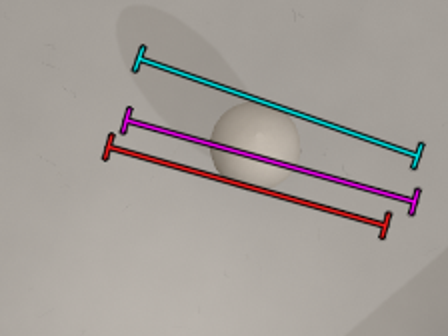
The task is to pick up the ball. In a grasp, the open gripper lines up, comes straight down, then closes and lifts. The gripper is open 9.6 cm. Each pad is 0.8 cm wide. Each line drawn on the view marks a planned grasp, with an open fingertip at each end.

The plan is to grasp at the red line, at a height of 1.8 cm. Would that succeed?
No
